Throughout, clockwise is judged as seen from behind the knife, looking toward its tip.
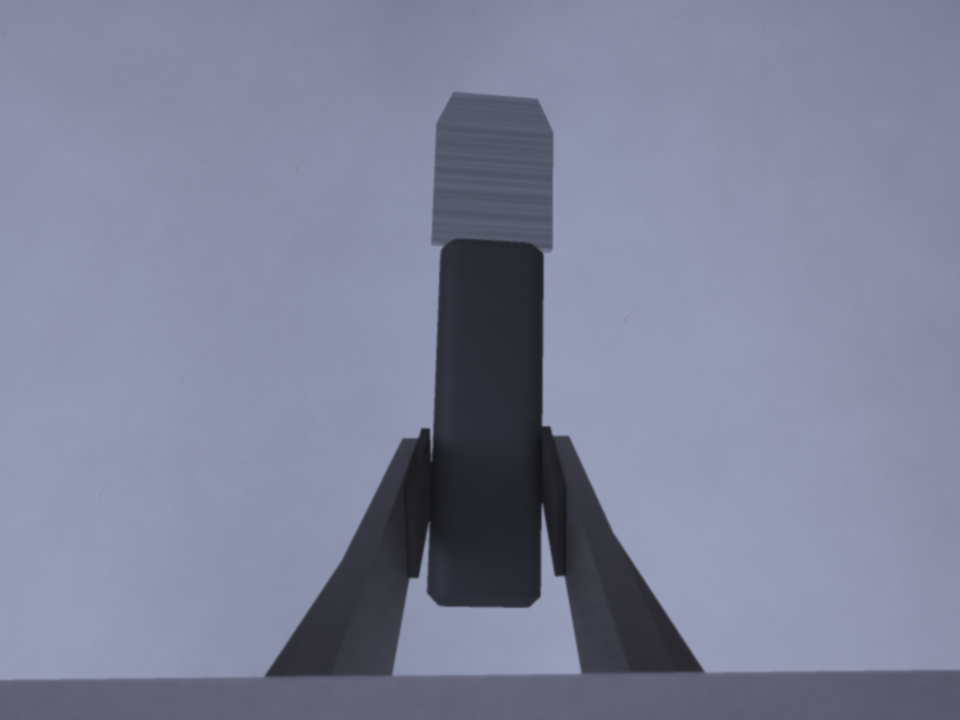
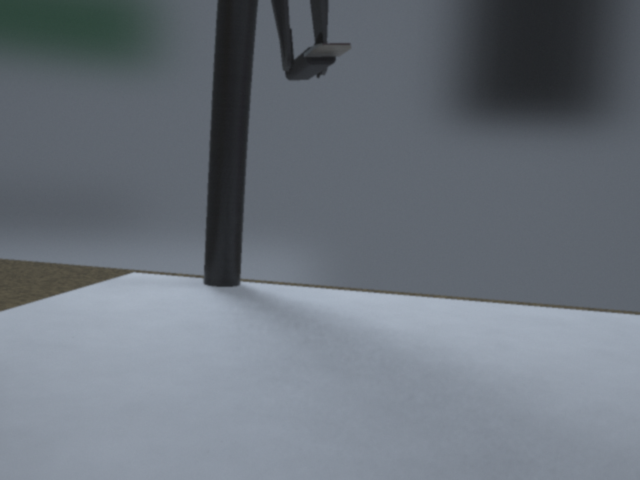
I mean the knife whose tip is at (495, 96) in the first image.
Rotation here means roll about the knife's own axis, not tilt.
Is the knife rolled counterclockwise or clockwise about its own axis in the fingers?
Clockwise
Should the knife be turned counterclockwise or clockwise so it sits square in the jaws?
Counterclockwise
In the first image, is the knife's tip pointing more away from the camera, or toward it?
Away
